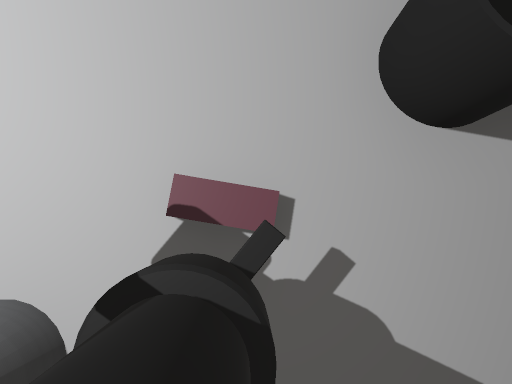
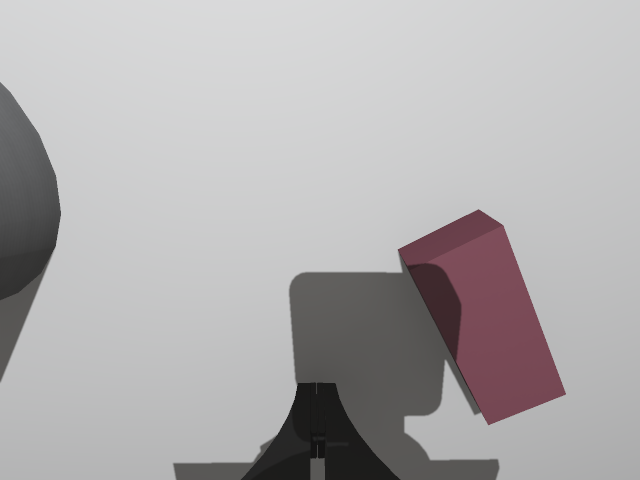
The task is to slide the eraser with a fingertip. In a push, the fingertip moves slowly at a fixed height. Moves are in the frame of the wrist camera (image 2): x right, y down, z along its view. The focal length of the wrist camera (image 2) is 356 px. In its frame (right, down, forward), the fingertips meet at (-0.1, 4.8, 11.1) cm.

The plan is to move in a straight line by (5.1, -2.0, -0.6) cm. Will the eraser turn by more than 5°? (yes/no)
yes
